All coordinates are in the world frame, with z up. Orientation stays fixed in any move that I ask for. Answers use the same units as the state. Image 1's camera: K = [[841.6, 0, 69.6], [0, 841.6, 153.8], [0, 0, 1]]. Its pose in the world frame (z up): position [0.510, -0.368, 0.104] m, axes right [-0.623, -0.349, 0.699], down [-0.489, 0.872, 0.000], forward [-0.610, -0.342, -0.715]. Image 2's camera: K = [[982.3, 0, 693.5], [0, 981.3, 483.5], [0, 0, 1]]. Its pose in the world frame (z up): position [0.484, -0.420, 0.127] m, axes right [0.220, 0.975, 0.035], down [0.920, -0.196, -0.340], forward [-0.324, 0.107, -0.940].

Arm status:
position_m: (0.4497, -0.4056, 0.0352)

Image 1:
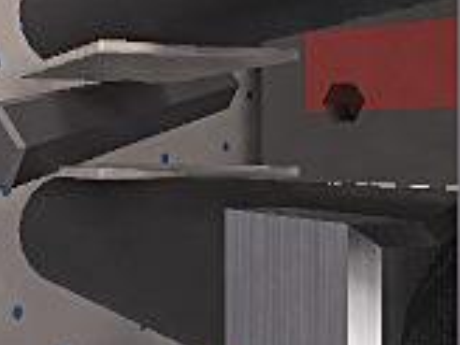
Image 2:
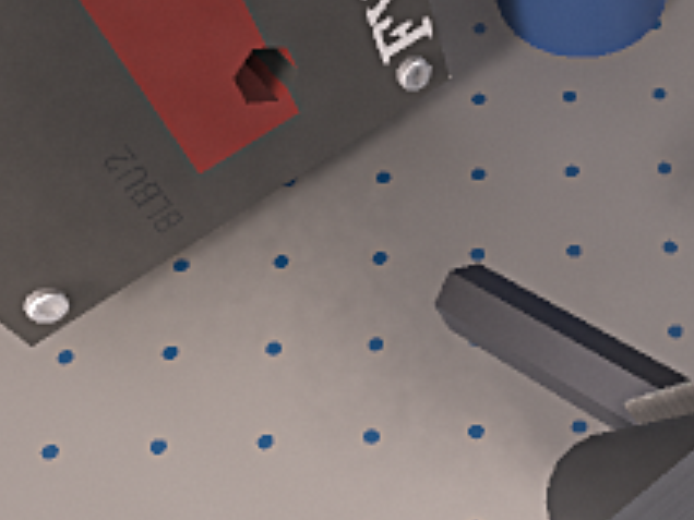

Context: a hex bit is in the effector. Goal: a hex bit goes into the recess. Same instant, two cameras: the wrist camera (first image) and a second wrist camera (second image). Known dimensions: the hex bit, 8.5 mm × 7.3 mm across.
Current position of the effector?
(0.4497, -0.4056, 0.0352)
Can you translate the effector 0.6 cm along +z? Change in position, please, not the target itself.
(0.0000, 0.0000, 0.0060)
